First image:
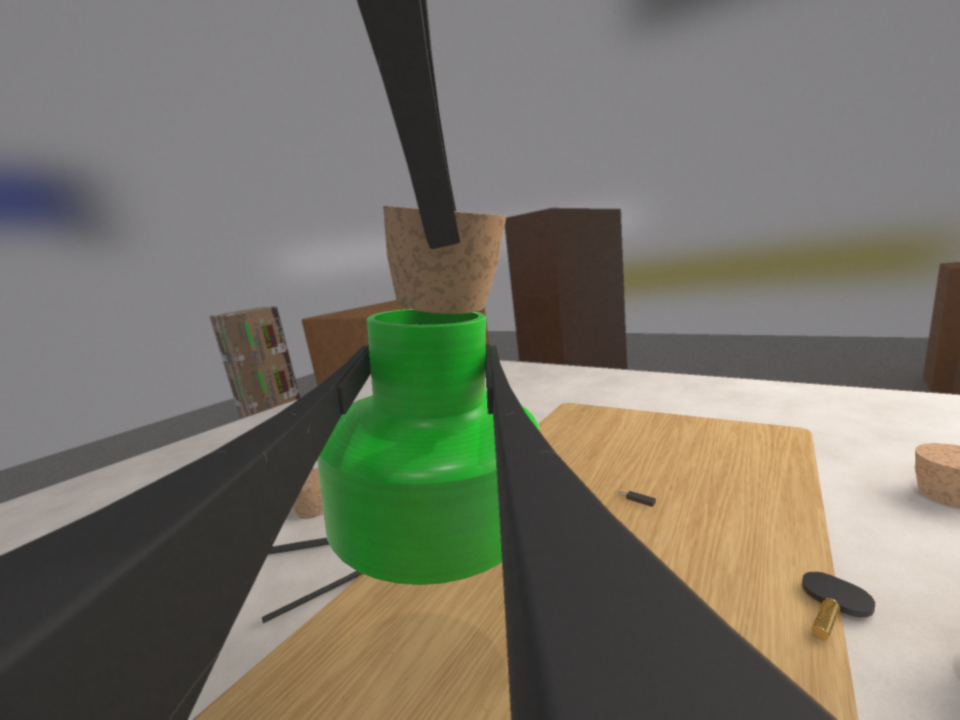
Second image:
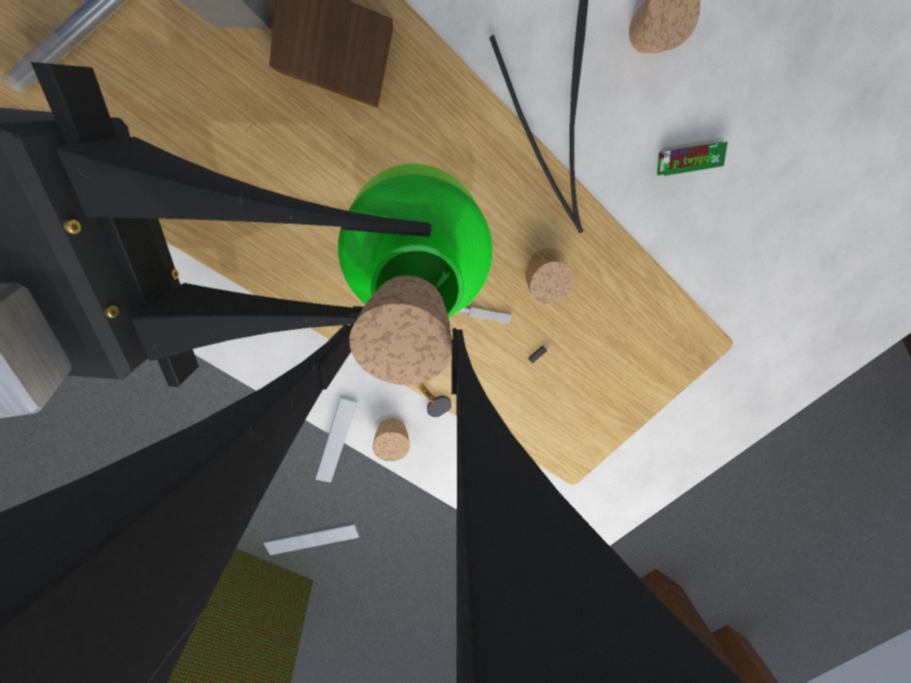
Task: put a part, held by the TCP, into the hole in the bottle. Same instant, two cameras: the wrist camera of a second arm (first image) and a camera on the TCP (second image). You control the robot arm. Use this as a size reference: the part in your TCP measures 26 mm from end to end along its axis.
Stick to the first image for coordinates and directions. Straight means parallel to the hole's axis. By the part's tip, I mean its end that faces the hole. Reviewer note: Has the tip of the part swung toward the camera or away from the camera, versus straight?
The tip has swung 6° away from the camera.
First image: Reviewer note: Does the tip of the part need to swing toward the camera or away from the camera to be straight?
The tip needs to swing 6° toward the camera.
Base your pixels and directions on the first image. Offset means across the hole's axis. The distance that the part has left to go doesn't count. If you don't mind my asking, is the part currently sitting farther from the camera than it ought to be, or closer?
closer
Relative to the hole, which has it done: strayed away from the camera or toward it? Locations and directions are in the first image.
toward
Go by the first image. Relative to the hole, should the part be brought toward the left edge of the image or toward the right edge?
It should be brought toward the left edge.
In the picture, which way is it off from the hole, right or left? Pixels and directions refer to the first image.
right
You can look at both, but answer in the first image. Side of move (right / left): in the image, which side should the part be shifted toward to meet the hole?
Left
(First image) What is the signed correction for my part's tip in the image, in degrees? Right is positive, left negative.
4°
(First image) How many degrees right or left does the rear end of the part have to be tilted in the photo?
4° left.
